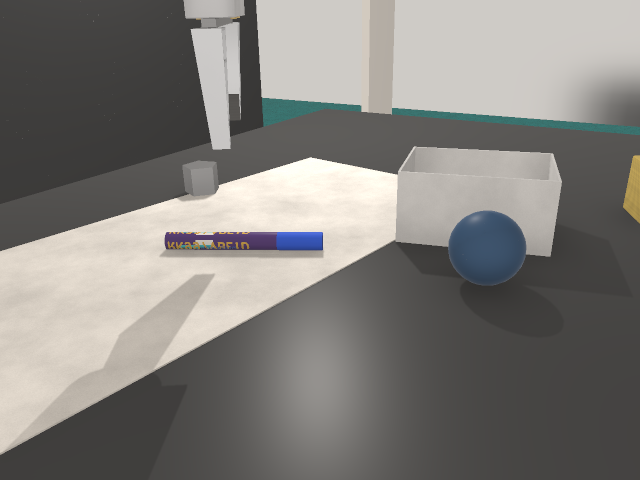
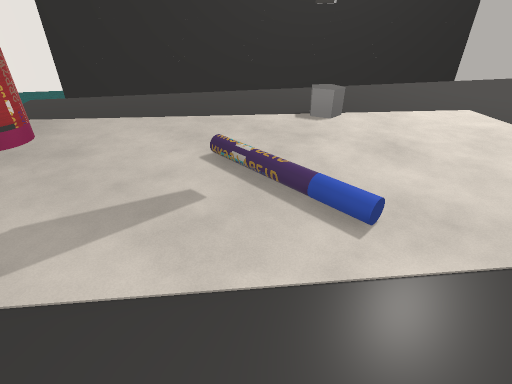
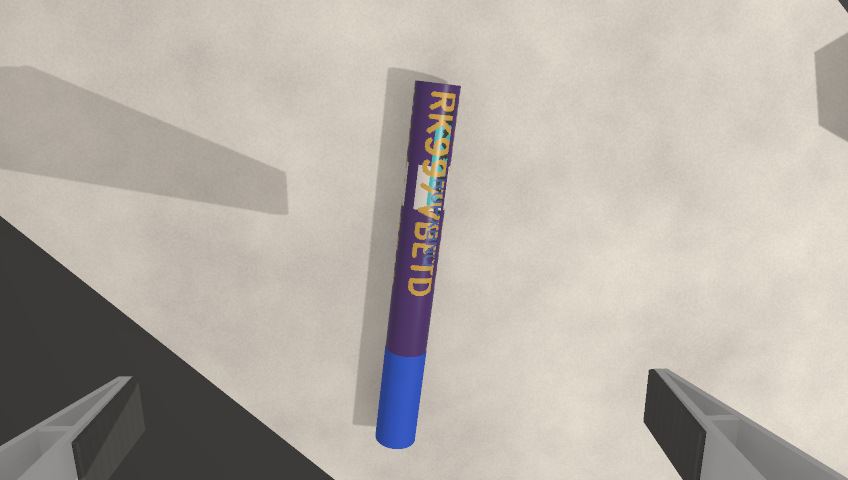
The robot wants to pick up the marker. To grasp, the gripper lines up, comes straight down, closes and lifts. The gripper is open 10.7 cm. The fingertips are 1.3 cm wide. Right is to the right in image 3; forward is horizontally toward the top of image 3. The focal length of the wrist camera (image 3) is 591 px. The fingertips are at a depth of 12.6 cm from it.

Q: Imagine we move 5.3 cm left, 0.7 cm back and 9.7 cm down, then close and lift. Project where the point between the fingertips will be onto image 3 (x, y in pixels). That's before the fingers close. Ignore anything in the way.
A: [260, 279]

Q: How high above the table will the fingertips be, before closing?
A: 0.9 cm

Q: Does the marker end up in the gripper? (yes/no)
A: no
